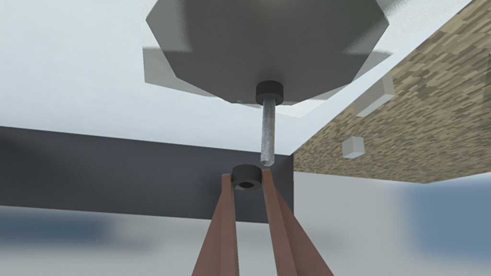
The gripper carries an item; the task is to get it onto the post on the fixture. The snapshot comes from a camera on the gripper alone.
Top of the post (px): (267, 165)
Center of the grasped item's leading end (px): (246, 170)
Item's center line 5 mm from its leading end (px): (246, 179)
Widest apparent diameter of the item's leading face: 30 px
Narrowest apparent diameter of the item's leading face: 13 px
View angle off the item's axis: 64°
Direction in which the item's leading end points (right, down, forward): [0.03, -0.83, 0.56]
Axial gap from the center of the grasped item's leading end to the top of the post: 0.0019 m
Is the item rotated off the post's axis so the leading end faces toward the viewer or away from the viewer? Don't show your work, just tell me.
Away
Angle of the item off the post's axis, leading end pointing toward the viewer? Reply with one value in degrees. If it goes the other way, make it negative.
-13
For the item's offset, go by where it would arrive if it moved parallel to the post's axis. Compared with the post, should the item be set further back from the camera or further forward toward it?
Further forward
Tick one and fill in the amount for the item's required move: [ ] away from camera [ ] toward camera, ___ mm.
Toward camera, 6.4 mm
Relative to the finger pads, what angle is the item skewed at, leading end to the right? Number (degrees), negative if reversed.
8
